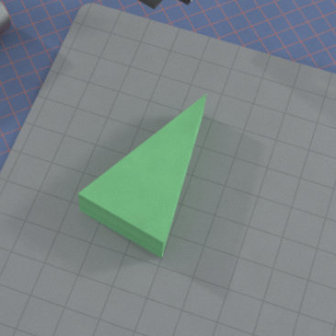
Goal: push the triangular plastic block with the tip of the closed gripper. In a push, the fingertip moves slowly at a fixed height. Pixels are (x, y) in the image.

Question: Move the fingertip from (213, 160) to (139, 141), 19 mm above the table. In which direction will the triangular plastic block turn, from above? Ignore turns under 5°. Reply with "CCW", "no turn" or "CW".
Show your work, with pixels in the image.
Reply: In the image, it goes mostly left.
The center of mass is at (149, 183). Projected to the push's height, it's at (150, 178).
The push's line passes above the center of mass.
Pushing left, above the center of mass, turns it counterclockwise.
Answer: CCW
